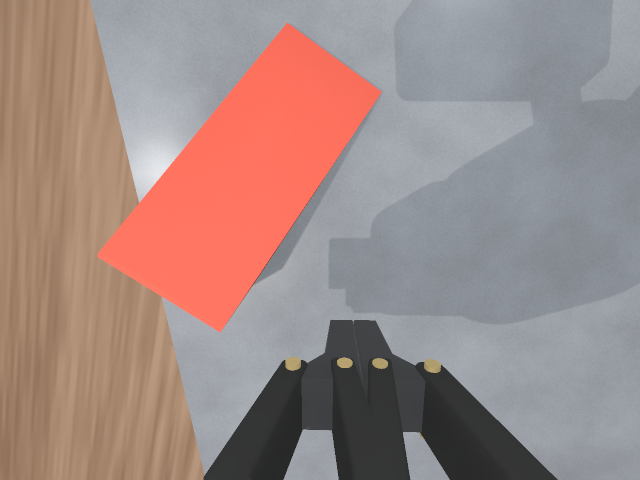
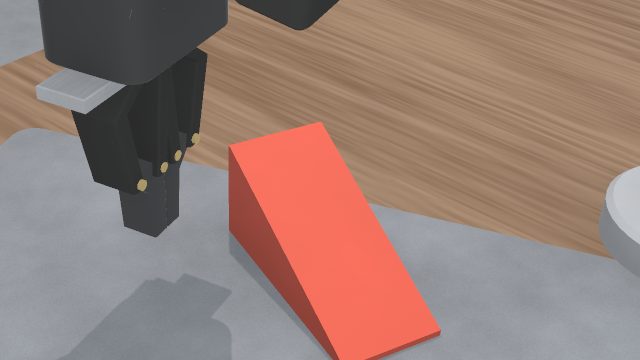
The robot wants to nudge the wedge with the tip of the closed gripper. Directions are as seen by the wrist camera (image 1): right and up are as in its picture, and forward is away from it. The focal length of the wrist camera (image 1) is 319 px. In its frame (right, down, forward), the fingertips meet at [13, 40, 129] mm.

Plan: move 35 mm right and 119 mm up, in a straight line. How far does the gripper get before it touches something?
All the way

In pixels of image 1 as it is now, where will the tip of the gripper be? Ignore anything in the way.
[439, 44]

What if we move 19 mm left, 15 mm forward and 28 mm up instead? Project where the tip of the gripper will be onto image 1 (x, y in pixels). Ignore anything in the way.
[307, 266]

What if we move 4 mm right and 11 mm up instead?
[362, 311]

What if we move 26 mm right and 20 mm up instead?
[417, 289]
